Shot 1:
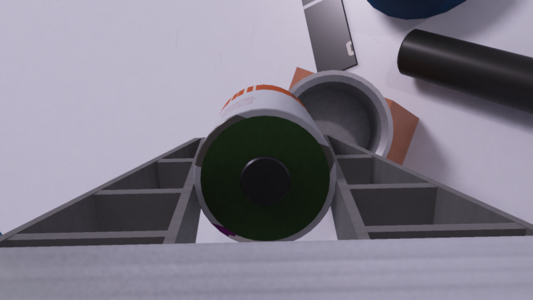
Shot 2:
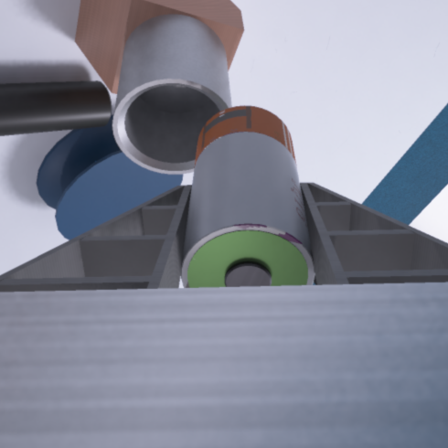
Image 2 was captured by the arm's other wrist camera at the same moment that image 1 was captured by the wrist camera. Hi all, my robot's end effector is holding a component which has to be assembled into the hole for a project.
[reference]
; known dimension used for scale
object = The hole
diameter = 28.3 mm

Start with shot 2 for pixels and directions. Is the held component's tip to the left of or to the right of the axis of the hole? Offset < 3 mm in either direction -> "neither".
right
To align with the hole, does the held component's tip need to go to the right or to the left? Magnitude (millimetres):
left, 19 mm
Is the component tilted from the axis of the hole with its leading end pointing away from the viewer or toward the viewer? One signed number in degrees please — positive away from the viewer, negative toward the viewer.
11
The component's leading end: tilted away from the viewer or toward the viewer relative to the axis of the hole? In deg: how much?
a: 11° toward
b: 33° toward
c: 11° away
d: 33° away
c
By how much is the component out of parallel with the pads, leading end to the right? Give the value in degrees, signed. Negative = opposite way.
0
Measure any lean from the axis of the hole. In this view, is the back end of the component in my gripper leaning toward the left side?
Yes
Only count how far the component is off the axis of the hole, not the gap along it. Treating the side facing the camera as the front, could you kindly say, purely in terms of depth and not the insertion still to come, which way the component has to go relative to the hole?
Toward the back
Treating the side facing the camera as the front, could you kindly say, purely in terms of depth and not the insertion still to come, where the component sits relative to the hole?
In front of it
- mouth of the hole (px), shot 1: (333, 129)
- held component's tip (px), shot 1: (264, 132)
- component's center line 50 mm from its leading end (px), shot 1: (265, 179)
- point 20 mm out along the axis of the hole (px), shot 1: (337, 128)
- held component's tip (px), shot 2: (245, 148)
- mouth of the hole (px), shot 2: (174, 130)
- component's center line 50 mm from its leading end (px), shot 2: (247, 277)
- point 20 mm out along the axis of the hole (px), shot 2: (173, 178)
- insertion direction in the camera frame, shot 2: [-0.09, -0.71, 0.70]
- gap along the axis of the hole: 10 mm
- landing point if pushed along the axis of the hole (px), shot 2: (241, 124)
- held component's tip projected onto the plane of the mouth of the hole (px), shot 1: (266, 132)
